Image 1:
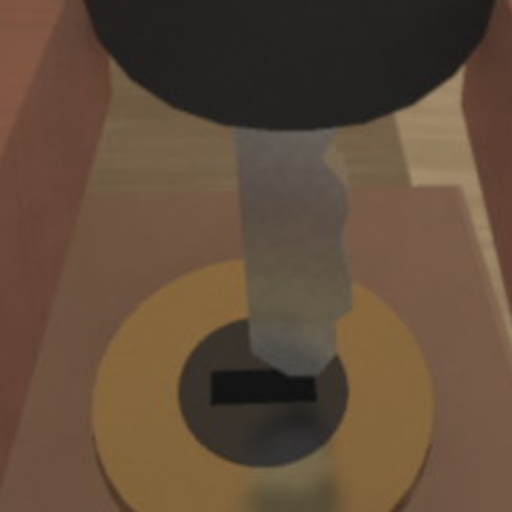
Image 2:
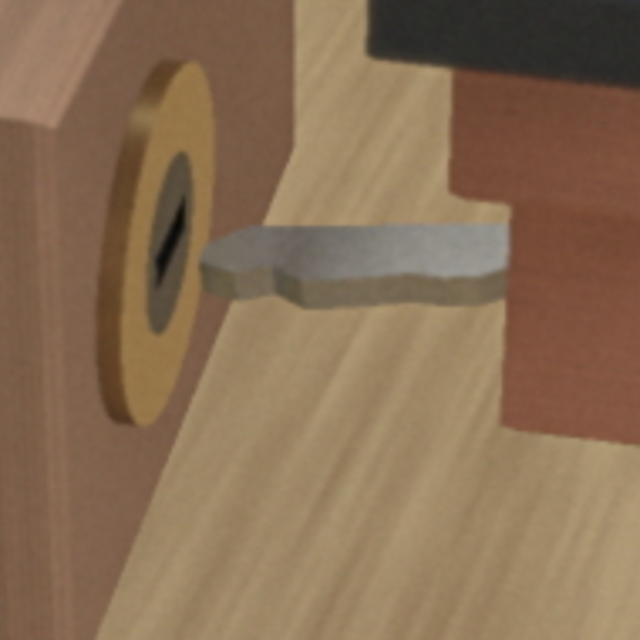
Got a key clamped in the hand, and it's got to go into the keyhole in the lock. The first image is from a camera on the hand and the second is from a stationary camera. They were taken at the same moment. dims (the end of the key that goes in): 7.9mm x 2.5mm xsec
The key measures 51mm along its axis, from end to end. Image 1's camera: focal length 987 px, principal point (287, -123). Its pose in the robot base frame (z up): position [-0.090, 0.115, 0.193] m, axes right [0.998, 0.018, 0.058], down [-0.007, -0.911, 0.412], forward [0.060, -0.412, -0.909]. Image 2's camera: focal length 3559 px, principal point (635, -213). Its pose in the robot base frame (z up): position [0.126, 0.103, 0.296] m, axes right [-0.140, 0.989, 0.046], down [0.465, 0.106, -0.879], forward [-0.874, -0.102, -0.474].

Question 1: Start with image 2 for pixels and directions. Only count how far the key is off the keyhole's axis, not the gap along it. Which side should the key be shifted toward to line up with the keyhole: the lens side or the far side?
the far side
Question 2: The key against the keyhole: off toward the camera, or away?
toward the camera
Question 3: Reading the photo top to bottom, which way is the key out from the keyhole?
Toward the bottom
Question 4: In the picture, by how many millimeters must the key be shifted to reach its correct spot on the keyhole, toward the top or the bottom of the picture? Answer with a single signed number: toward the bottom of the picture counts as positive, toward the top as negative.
-1.5 mm
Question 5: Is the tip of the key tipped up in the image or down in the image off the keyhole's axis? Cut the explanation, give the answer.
Down
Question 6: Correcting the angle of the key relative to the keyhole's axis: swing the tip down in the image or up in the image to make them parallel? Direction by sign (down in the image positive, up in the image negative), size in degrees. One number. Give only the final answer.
-7.1
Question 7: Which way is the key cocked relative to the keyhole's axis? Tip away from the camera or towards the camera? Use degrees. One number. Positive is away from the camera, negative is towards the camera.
1.4
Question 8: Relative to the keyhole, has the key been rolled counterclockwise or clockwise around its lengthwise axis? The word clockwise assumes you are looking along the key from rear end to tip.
Clockwise
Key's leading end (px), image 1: (303, 360)
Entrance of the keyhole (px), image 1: (263, 386)
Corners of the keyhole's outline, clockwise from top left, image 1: (210, 371), (314, 367), (317, 402), (210, 406)
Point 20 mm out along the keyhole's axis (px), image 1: (265, 194)
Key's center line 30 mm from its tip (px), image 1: (293, 76)
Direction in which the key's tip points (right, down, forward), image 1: [0.03, 0.86, 0.52]
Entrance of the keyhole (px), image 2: (169, 243)
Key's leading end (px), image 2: (203, 268)
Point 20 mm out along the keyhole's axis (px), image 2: (431, 275)
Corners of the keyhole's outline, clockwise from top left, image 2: (183, 193), (184, 228), (155, 293), (154, 258)
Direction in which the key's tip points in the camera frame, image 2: [-0.99, 0.02, 0.11]
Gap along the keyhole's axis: 0.0034 m
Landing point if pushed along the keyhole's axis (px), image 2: (159, 262)
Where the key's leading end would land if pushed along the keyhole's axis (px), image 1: (302, 389)
